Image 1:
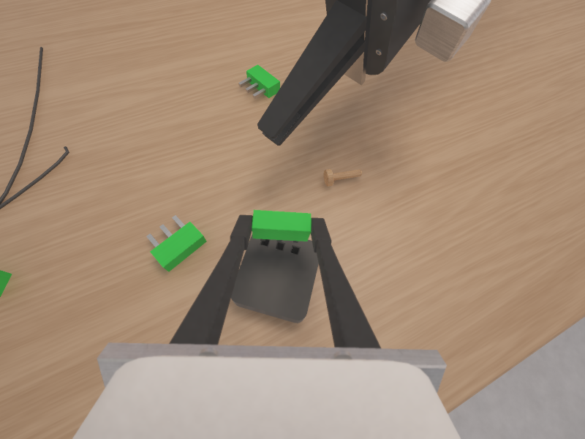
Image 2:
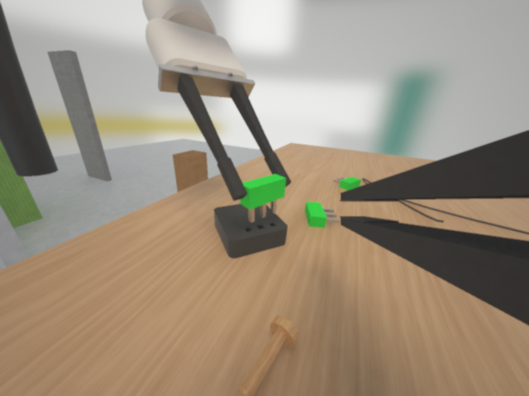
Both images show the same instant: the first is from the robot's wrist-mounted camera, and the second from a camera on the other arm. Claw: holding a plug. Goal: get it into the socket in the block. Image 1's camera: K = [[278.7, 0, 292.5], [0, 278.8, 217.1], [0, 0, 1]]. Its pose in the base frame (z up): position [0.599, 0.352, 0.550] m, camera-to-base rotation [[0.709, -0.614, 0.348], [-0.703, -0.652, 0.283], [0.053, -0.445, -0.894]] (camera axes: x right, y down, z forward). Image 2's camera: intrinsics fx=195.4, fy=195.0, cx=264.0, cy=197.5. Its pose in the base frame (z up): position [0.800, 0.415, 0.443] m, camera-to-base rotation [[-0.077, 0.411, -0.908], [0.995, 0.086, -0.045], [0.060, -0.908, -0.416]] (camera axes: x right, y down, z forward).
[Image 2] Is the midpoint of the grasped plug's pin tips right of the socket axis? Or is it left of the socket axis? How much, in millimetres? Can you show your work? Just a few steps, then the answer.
Bottom at (262, 216), socket at (260, 226)
Gap along the axis ≈ 10.7 mm
Pushed straight in, it lands at (262, 226)
Its miss has a component of 1.3 px right
Scale that way ≈ 1.13 px/mm
Offset = 1.3 / 1.13 = 1.2 mm
So: 1.2 mm right

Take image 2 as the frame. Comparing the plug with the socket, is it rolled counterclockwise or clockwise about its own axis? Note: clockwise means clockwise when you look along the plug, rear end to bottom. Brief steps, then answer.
Across its bottom, its midline runs from (249, 221) to (274, 211)
Matched to the socket, that would run from (247, 219) to (276, 213)
So it's rolled about 14° counterclockwise
So: Counterclockwise
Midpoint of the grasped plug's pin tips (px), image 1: (279, 239)
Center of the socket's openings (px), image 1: (280, 246)
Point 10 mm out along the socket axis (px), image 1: (280, 241)
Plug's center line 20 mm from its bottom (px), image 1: (281, 228)
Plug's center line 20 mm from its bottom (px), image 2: (263, 195)
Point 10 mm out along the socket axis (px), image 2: (261, 216)
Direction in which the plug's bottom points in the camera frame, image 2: [-0.02, 0.90, 0.43]
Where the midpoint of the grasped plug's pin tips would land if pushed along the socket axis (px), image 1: (279, 244)

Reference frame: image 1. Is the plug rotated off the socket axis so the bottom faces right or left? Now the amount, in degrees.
3° left
